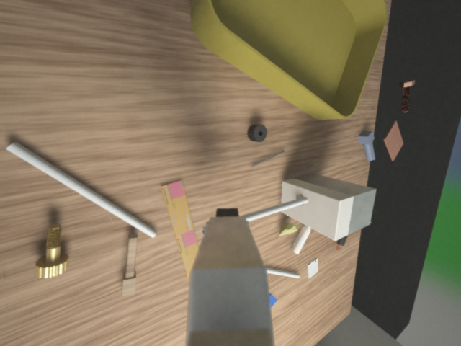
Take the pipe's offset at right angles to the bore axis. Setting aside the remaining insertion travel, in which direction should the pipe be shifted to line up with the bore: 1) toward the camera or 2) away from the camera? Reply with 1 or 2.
2

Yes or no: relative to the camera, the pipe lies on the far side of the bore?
No

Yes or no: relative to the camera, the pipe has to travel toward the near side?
No
